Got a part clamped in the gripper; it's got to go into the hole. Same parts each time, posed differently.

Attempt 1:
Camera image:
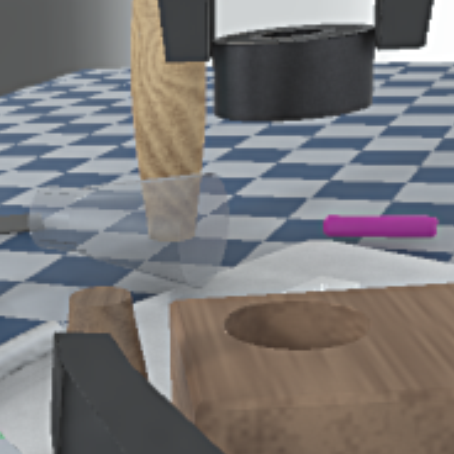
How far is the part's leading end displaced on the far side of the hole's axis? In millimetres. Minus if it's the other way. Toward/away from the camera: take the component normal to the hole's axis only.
-4.1
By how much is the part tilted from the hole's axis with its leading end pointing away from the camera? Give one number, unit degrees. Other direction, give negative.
-0.1
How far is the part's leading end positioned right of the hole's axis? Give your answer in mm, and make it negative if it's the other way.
-2.7
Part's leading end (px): [291, 107]
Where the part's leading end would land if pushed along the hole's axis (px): [286, 328]

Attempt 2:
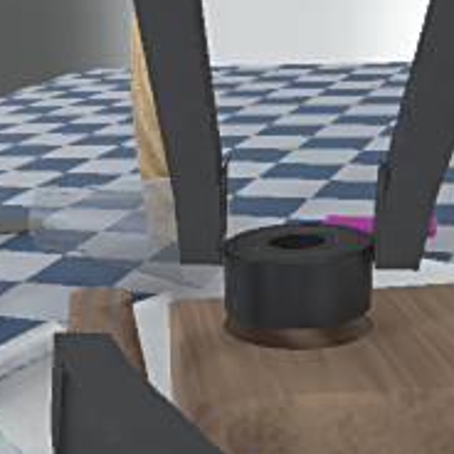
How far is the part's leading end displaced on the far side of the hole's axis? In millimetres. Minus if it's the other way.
-4.1
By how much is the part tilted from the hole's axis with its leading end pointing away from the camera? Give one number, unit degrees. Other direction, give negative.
-0.3
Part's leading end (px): [297, 304]
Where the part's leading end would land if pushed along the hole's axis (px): [296, 328]

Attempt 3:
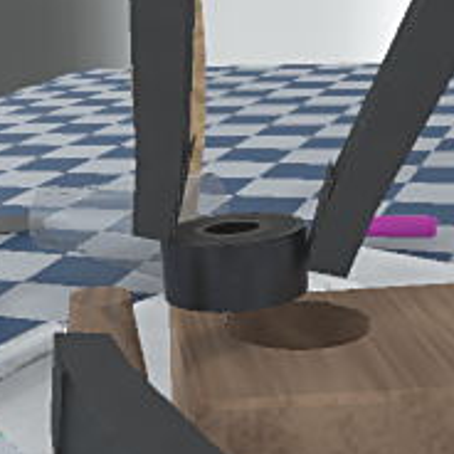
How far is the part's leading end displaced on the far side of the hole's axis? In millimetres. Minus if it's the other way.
-4.1
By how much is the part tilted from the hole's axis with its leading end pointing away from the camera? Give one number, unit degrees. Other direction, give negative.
-2.6
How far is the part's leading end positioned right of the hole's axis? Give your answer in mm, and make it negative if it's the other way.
-16.2
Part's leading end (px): [235, 291]
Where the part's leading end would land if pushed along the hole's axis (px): [235, 328]
